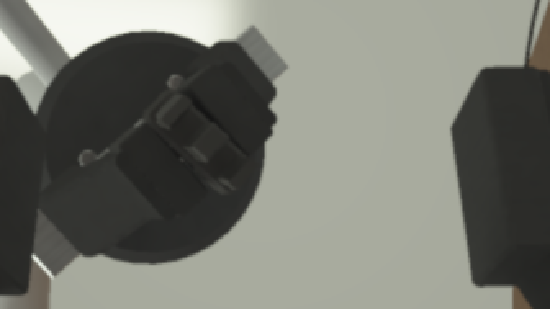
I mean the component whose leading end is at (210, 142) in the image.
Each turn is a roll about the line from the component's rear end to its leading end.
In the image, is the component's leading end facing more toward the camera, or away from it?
Toward

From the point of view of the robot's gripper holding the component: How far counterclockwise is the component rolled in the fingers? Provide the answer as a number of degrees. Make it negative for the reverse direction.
-5

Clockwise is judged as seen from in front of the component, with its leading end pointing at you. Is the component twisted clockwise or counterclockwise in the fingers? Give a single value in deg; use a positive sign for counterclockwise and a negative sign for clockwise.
5

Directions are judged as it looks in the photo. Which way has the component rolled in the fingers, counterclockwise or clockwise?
Counterclockwise

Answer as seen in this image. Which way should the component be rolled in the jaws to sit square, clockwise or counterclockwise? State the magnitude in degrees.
Clockwise, 5°
